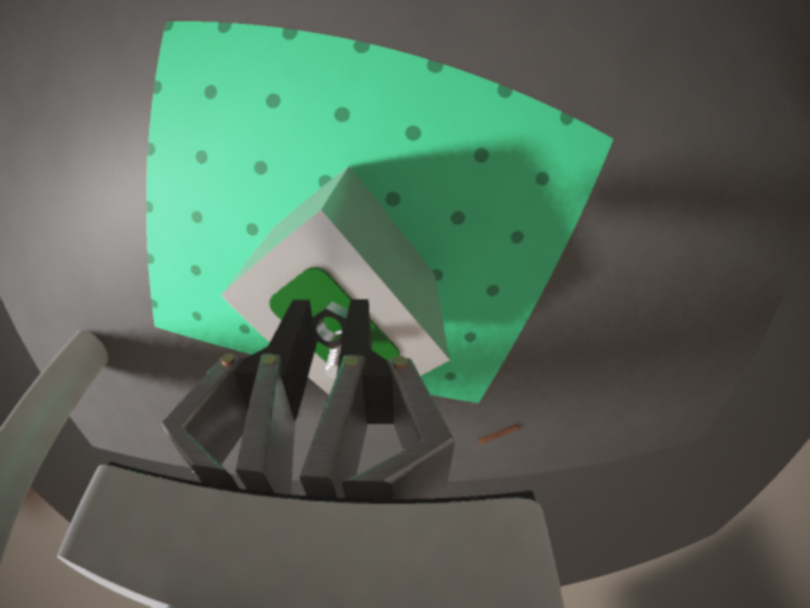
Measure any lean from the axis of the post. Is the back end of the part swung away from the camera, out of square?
No
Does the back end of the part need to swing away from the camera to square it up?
Yes
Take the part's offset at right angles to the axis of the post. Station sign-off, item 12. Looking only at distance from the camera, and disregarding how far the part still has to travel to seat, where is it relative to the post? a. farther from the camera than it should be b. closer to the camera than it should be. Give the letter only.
b
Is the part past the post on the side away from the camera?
No
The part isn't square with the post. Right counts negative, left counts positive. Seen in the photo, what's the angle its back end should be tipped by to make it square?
-12°
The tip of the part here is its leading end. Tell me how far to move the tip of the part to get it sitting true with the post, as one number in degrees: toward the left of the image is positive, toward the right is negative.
12°
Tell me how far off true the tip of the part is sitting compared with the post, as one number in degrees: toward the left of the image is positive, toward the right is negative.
-12°
